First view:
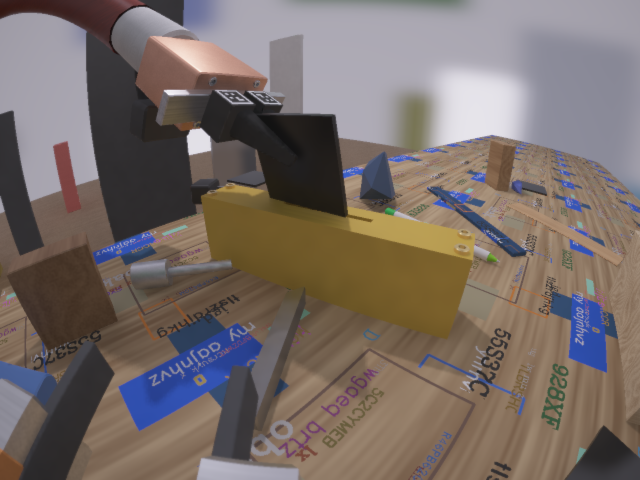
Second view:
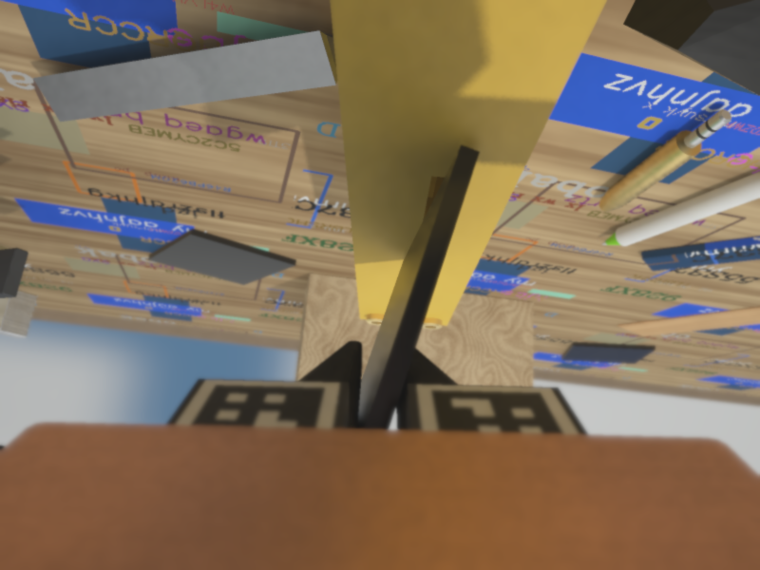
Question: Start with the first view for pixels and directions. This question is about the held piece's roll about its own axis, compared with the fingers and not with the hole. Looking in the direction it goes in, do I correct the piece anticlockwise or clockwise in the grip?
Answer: anticlockwise
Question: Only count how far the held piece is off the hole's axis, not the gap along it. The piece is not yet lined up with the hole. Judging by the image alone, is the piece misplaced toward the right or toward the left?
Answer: Toward the left
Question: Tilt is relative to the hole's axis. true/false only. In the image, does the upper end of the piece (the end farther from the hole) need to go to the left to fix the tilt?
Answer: false
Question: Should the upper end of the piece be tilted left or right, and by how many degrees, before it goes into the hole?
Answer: Right, 9 degrees
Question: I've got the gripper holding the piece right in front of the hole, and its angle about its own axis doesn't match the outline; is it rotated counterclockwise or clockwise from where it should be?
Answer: It's rotated 7° clockwise from where it should be.
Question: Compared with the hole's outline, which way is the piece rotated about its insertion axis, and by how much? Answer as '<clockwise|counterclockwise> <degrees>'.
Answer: clockwise 7
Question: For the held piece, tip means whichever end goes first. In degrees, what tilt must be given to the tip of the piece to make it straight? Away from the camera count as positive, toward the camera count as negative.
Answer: -11°
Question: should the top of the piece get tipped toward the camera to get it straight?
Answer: no
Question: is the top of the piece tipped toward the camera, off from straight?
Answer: yes
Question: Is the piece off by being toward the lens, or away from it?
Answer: Away from the lens, 5.7 mm.
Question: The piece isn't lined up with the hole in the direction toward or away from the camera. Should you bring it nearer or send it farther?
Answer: Nearer
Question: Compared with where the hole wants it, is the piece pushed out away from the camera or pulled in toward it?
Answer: Pushed out
